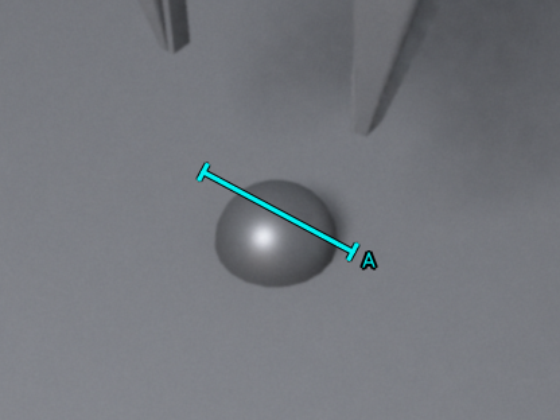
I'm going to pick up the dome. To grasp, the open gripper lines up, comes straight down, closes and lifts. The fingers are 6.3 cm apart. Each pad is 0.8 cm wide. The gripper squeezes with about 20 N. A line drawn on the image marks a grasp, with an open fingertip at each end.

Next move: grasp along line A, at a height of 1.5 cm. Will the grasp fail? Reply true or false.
true
